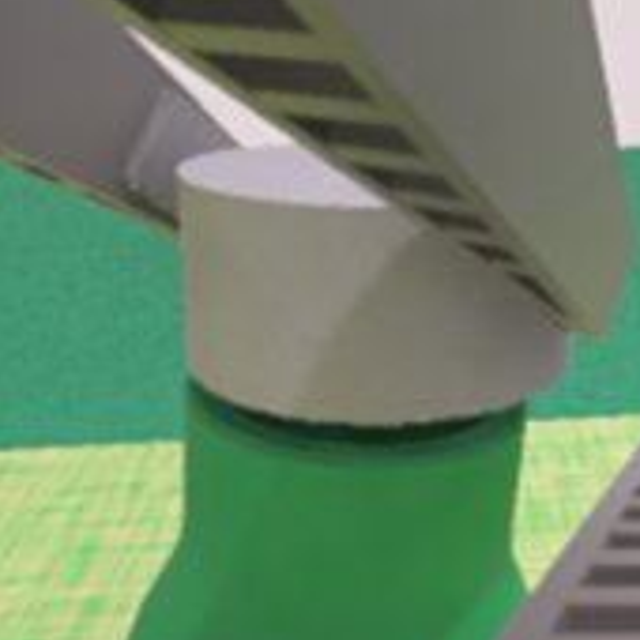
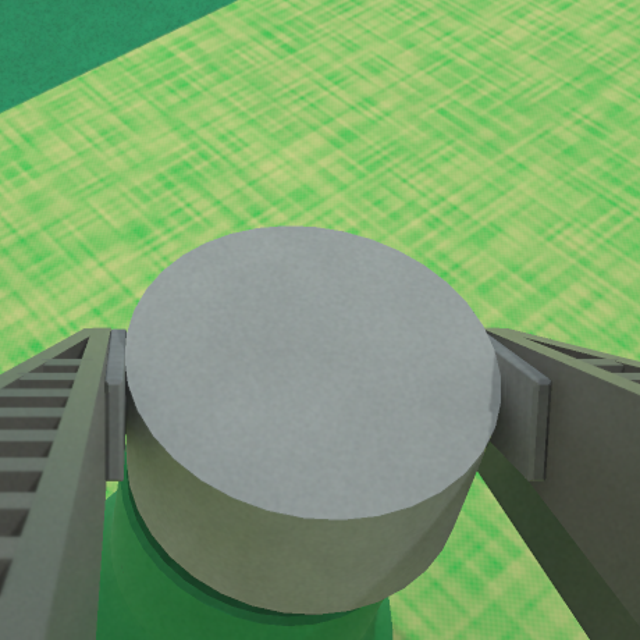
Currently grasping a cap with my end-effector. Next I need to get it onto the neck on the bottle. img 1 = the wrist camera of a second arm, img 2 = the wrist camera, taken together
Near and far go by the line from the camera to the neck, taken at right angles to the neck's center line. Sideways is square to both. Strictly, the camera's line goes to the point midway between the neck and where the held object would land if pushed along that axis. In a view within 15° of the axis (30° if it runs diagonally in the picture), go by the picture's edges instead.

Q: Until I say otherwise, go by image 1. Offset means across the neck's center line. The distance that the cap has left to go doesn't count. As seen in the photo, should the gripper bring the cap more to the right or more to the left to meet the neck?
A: It should bring it more to the left.
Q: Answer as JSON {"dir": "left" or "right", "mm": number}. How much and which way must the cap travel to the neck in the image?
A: {"dir": "left", "mm": 2.6}
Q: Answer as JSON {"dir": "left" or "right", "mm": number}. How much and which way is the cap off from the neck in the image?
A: {"dir": "right", "mm": 2.6}
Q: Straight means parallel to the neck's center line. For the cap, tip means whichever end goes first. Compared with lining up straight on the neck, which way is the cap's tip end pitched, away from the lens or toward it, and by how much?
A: Toward the lens, 3°
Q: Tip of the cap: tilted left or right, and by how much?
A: Right by 5°
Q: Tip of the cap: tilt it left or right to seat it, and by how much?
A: Left by 5°
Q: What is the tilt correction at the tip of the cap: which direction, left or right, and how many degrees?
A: Left, 5°
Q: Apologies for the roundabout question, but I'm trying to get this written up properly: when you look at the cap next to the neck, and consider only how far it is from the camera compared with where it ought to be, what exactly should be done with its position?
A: Move it farther from the camera
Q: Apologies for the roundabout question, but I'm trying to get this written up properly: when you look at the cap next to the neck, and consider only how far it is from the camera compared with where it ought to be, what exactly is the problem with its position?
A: It's too close to the camera
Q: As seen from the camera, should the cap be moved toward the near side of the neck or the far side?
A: far
